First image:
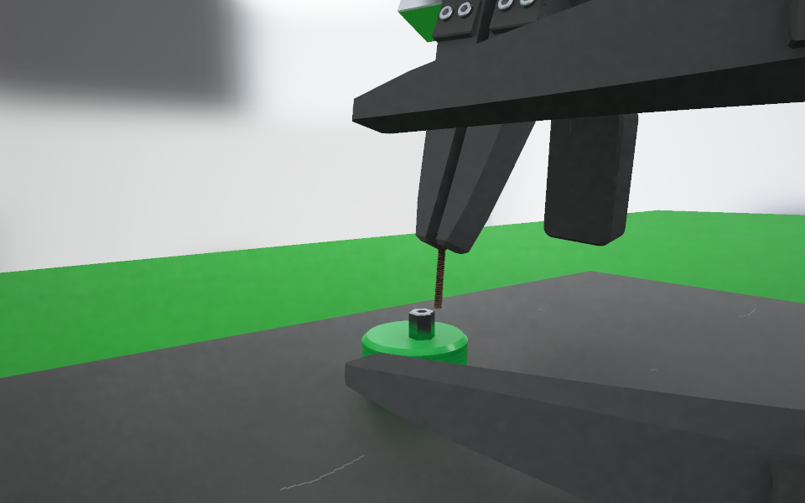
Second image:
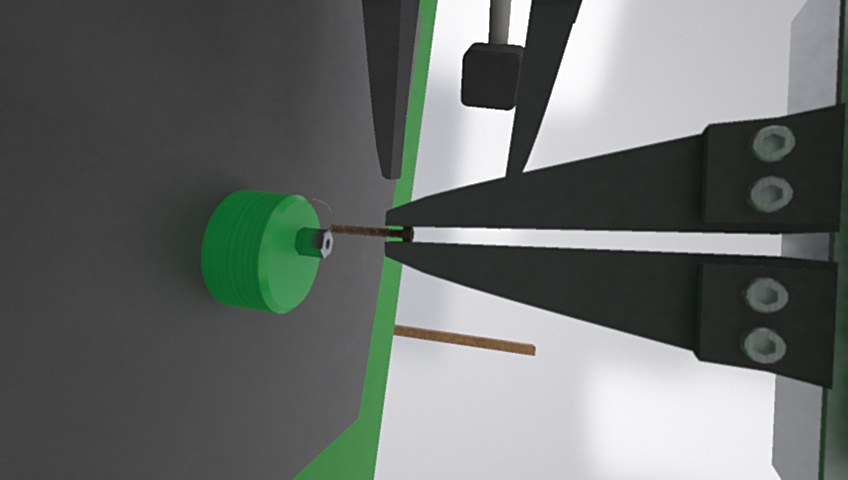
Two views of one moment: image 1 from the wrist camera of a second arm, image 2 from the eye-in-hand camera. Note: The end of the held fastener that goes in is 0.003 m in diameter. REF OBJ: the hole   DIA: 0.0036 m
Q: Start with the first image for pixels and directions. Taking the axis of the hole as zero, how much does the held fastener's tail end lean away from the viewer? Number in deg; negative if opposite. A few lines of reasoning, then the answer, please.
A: If it were straight, the held fastener would be seen about 76° from end-on
It's seen about 78° from end-on
Its tail end leans 78 - 76 = 2° away from the viewer, so its tip points toward the viewer
Final answer: 2
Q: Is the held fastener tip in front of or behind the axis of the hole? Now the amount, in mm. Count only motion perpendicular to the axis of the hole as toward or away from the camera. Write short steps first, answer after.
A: The first image: tip at (437, 308), hole at (421, 311)
The second image: tip at (331, 228), hole at (327, 244)
Let g be the gap along the axis, d the offset away from the first image's camera, and s the offset to the right in the first image
s ≈ 5.6 mm
In the first image it looks 1.1 mm out along the axis: 0.97 g + 0.25 d = 1.1
In the second image it looks -5.0 mm across the axis (down is positive): 0.67 d - 0.74 s = -5.0
Solving: g = 1.5 mm, d = -1.3 mm
Final answer: In front, 1.3 mm
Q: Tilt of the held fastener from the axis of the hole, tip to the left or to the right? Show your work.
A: Tip at (437, 308)
20 mm back along its center line: (441, 251)
If it were straight, that would be at (437, 251)
The difference has a component of 4.1 px to the right
At about 2.91 px/mm, that's 4.1 / 2.91 = 1.4 mm
Its tail end leans asin(1.4 / 20) = 4° that way, so its tip points to the left
Final answer: Left
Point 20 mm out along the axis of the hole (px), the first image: (421, 255)
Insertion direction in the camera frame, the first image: [0.01, 0.99, 0.13]
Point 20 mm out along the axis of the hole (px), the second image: (388, 251)
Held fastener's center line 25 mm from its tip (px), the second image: (407, 234)
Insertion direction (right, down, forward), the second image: [-0.99, -0.11, 0.13]
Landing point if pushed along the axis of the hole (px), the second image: (326, 228)
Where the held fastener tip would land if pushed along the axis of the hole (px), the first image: (437, 312)
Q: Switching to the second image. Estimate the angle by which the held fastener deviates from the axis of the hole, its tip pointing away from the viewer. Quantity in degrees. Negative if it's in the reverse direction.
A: 4
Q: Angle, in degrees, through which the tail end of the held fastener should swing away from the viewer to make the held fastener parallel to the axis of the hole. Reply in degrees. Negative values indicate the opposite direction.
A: 4
